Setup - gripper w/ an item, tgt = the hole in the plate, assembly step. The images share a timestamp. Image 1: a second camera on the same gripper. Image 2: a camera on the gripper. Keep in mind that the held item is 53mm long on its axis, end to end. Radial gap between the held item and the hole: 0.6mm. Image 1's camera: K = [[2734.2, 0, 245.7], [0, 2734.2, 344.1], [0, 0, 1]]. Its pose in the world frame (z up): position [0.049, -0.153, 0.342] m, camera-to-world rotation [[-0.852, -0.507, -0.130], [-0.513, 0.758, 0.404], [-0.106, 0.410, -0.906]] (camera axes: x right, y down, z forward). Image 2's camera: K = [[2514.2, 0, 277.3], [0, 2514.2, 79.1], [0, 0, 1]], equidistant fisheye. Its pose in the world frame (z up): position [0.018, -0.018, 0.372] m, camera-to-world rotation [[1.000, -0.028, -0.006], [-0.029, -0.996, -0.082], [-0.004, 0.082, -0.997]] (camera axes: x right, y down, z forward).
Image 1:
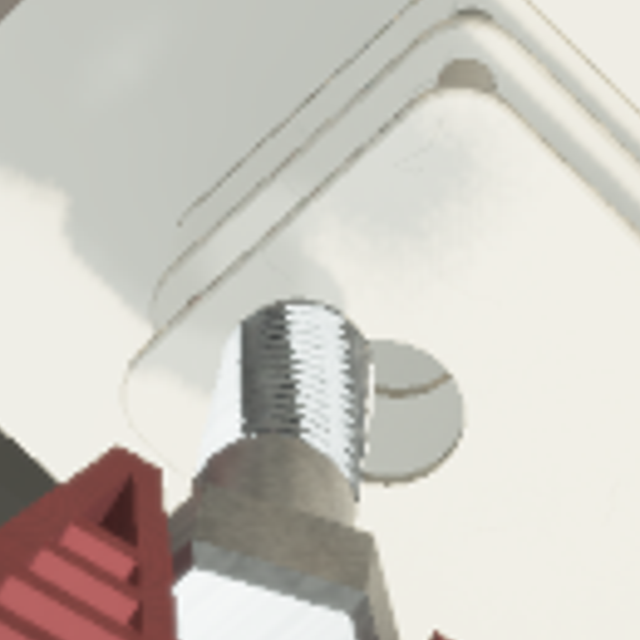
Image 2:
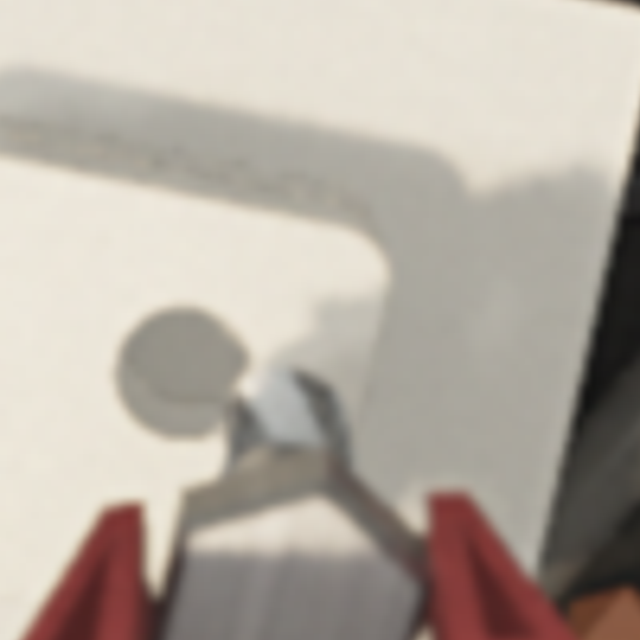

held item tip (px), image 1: [299, 366]
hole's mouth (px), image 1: [383, 413]
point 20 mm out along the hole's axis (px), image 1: [367, 529]
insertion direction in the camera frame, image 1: [0.11, -0.41, 0.91]
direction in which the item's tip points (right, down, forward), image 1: [0.09, -0.38, 0.92]
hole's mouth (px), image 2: [183, 373]
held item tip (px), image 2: [284, 427]
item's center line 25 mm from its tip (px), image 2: [287, 507]
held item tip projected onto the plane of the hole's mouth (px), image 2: [284, 408]
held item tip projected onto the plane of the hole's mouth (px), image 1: [308, 322]

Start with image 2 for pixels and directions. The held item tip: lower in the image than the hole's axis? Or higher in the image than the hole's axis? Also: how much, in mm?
3.3 mm lower

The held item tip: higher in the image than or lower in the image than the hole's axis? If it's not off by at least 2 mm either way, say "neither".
lower

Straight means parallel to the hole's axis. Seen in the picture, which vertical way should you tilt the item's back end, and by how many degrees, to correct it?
Up, 2°
